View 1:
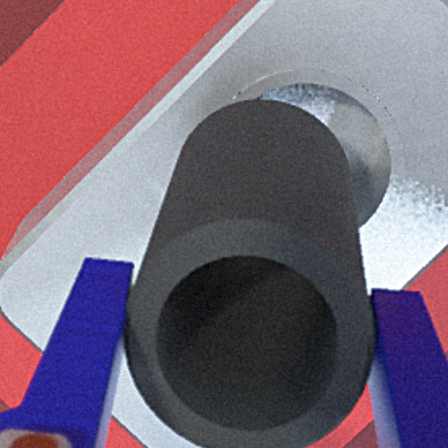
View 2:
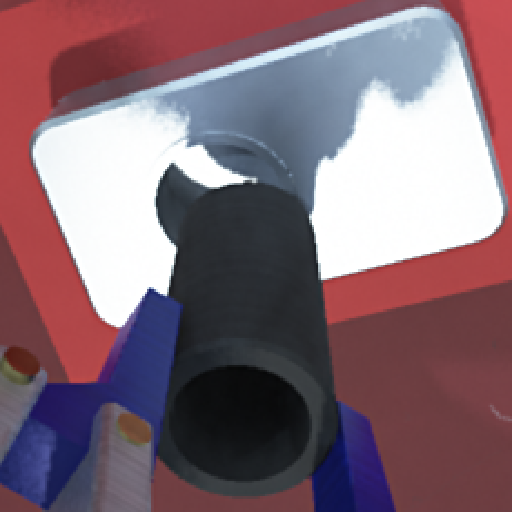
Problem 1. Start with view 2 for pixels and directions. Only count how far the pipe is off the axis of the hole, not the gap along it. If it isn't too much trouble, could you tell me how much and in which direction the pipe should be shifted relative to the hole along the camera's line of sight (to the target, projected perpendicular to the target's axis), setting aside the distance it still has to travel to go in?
3 mm toward the camera
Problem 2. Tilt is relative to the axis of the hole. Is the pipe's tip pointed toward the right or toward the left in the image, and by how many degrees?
Toward the left, 2°
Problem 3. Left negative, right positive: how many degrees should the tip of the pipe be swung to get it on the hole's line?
2°
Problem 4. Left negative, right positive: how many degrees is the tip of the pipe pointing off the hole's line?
-2°
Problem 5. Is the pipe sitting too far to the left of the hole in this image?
No
